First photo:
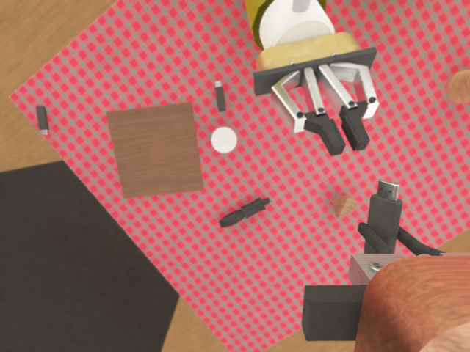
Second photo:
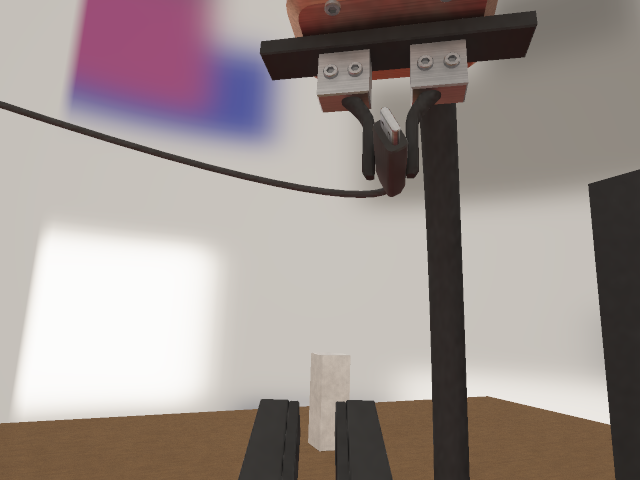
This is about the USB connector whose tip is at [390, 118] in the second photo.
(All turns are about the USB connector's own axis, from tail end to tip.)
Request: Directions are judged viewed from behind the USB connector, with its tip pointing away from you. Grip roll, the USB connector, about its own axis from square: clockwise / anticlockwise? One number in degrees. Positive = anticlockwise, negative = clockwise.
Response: -27

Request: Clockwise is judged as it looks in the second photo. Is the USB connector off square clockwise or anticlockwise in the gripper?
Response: Anticlockwise

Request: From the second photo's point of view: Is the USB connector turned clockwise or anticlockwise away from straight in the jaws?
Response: Anticlockwise

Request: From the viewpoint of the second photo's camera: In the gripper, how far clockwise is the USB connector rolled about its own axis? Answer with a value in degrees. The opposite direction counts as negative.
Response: -27
